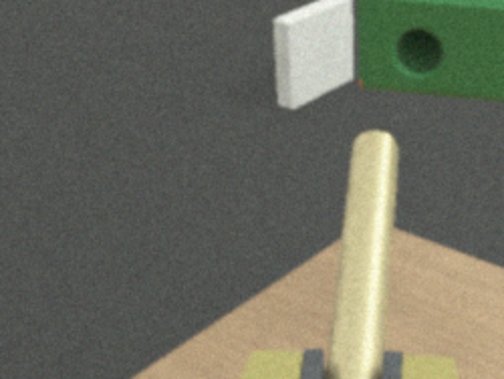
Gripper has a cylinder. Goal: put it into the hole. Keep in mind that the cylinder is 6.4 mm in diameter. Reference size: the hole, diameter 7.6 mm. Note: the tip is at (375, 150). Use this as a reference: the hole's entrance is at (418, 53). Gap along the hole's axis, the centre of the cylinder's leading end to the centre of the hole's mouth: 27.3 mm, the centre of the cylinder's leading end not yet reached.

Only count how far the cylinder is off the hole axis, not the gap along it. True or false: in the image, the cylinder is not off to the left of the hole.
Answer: False
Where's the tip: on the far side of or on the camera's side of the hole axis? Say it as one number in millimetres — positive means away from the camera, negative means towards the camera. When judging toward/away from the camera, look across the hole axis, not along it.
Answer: 1.0
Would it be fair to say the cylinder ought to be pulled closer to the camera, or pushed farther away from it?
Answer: pulled
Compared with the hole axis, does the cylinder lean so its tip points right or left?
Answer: Left
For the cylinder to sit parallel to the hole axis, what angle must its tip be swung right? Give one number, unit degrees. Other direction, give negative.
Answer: 6.3
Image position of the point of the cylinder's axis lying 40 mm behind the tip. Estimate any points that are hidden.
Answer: (356, 351)
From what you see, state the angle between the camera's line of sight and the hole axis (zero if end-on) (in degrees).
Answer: 29.2 degrees
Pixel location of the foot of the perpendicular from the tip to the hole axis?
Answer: (391, 149)
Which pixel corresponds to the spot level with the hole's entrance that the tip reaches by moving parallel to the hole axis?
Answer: (403, 54)
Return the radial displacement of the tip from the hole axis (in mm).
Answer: 2.4 mm
